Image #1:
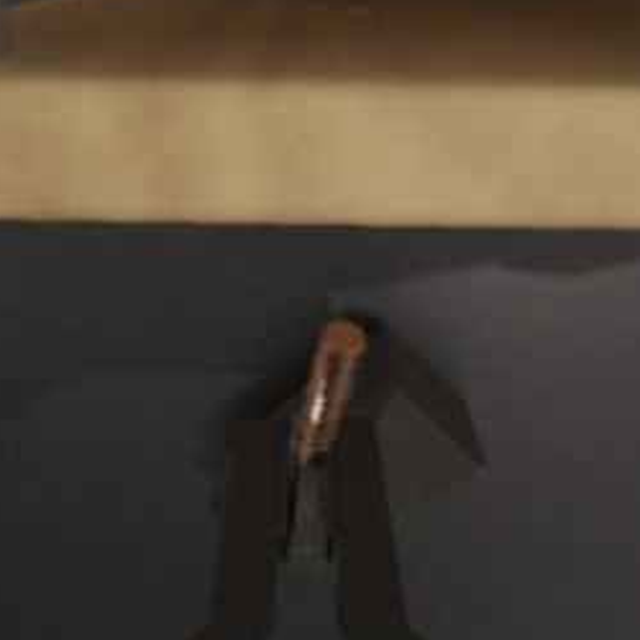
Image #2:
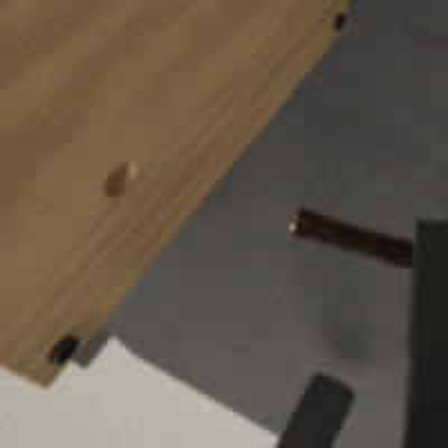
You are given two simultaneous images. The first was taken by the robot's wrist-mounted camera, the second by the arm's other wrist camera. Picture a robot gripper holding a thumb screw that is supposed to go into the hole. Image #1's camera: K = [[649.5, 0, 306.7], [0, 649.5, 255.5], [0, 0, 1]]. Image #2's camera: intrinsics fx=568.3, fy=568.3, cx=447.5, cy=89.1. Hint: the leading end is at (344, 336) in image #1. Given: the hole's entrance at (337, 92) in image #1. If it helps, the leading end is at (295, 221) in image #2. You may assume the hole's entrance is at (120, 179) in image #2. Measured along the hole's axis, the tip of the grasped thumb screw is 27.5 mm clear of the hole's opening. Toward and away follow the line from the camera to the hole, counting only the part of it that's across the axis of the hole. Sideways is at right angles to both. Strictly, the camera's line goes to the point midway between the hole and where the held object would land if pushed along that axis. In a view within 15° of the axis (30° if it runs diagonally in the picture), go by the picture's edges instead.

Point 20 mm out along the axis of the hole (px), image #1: (329, 301)
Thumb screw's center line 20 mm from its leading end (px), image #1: (313, 442)
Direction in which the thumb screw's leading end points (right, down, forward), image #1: [0.16, -0.76, -0.63]
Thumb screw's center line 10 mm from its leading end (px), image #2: (360, 240)
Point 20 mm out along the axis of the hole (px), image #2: (232, 234)
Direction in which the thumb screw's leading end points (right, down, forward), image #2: [-0.95, -0.31, -0.08]
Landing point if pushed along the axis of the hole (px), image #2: (141, 147)
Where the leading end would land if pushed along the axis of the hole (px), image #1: (357, 79)
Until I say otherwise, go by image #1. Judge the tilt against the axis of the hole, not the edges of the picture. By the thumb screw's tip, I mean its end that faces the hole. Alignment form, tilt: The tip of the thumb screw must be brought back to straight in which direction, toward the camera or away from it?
The tip must be brought back 12° away from the camera.
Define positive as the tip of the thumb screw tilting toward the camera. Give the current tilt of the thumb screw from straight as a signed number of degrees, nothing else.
12
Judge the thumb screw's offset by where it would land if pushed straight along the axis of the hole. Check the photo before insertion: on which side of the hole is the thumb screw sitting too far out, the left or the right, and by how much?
The right, 1.6 mm
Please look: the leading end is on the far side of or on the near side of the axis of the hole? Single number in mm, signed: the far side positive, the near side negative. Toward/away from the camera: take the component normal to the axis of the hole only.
5.2
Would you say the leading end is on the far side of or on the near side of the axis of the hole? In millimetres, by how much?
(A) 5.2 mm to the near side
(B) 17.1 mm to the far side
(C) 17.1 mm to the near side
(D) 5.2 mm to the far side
D
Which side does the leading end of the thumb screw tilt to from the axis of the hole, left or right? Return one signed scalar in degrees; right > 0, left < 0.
9
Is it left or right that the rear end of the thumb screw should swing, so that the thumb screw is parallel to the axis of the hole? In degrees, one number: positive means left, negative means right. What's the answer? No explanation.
-9
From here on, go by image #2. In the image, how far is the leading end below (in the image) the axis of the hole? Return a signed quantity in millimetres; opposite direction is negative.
-5.5
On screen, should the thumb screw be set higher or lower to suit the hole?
lower
